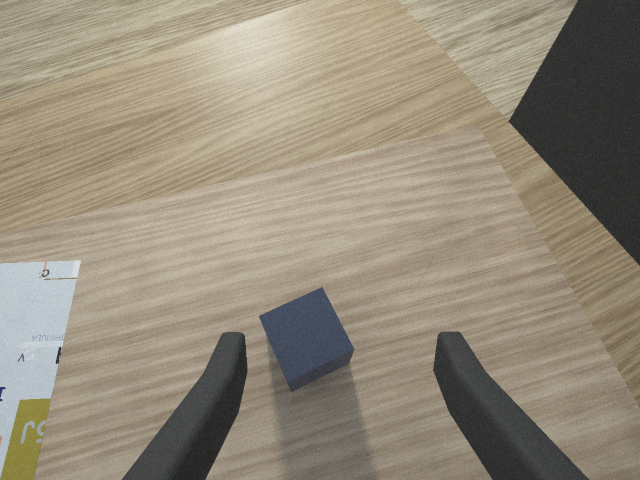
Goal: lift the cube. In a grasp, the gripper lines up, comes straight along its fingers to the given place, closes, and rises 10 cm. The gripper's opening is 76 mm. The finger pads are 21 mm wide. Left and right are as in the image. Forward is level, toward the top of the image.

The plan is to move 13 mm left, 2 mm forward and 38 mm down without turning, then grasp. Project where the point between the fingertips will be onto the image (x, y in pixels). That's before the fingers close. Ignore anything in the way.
[309, 366]

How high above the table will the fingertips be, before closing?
13 mm

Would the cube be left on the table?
No
